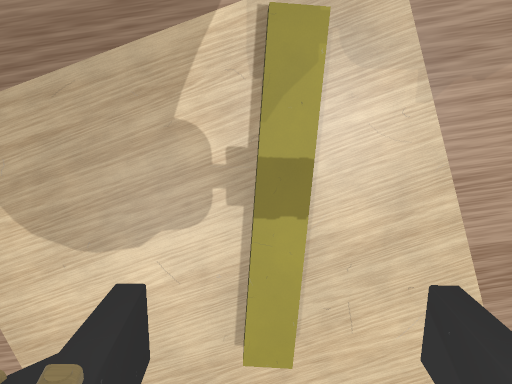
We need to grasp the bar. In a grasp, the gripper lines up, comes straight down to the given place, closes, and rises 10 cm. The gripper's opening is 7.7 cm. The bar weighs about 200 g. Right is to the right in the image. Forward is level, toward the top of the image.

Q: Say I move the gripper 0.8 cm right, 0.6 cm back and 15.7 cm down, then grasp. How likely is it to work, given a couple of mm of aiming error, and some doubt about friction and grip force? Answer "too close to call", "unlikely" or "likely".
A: likely

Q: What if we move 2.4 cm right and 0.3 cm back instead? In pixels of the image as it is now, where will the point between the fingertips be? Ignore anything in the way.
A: [372, 333]

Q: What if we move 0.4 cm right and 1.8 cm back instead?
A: [299, 380]

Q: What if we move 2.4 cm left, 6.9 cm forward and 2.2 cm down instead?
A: [201, 70]

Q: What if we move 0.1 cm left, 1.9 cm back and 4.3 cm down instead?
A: [273, 308]

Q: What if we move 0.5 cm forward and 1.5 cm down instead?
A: [283, 283]
